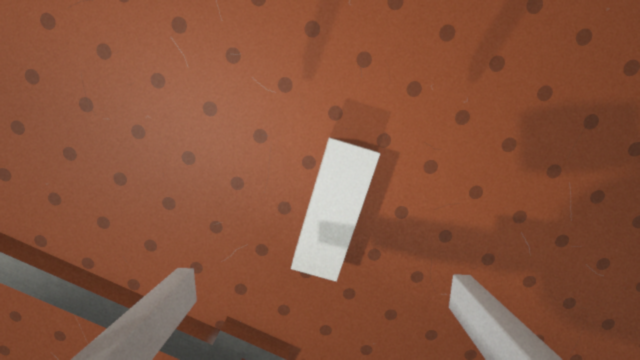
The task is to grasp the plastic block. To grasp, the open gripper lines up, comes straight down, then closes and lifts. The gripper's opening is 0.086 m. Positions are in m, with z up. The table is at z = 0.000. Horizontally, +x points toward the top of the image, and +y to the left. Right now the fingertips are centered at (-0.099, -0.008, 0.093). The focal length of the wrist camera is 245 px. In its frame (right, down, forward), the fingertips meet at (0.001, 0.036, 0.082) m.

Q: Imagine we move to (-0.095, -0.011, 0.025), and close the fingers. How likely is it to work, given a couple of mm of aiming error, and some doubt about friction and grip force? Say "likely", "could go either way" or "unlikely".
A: could go either way

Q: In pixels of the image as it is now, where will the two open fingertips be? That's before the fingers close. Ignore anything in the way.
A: (258, 209) and (400, 212)
